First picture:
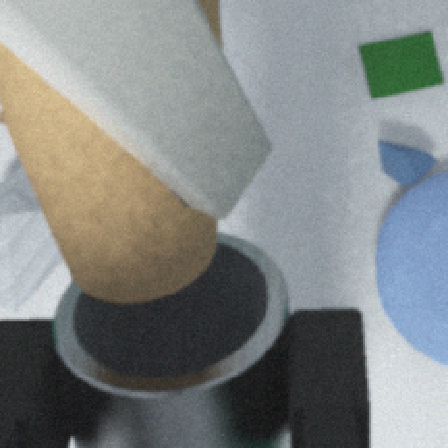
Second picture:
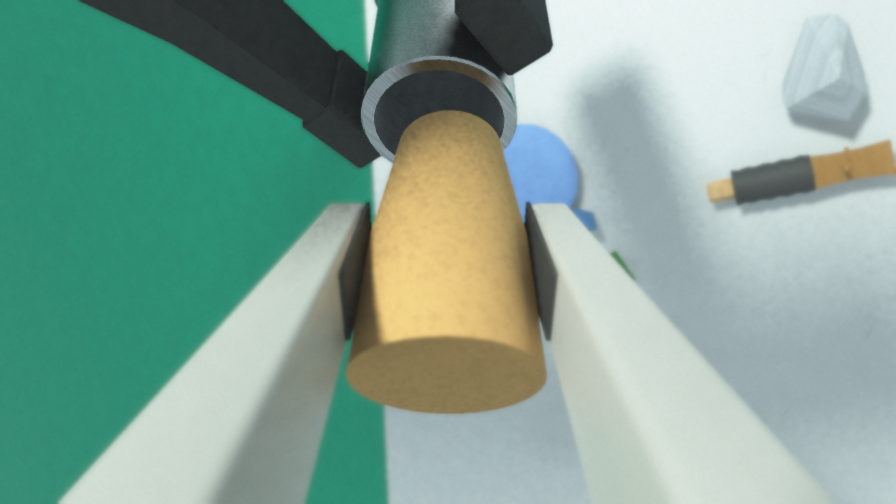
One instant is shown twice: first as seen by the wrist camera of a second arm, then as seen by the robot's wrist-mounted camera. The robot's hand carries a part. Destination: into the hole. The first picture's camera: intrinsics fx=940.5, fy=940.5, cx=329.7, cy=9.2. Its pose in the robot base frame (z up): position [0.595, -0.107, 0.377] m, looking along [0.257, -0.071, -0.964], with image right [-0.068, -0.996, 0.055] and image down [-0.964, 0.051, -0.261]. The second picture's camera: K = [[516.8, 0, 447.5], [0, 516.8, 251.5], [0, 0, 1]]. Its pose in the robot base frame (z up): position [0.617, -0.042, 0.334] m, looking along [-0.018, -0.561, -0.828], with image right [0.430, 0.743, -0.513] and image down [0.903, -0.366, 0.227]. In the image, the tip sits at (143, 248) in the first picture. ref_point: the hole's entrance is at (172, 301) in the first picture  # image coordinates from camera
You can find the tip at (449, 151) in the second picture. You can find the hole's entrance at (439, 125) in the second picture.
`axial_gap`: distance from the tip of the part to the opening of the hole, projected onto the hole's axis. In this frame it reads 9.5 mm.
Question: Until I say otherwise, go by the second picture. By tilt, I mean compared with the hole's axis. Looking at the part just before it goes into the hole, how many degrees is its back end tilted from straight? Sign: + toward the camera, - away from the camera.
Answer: +2°
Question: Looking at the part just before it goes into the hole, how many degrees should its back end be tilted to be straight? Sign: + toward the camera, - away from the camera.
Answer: -2°
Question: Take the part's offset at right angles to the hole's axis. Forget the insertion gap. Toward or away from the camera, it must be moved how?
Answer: Away from the camera
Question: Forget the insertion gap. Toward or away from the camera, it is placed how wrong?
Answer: Too much toward the camera
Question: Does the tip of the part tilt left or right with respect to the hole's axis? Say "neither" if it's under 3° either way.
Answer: neither
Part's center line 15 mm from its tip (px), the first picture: (127, 155)
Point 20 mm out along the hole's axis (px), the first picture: (158, 181)
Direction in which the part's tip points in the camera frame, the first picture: [0.04, 0.88, 0.47]
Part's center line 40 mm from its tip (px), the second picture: (447, 343)
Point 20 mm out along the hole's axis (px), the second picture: (436, 201)
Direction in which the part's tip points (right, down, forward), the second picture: [0.01, -0.81, 0.59]
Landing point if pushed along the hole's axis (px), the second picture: (450, 117)
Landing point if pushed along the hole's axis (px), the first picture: (150, 303)
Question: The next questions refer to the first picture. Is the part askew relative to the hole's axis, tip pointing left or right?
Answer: Right
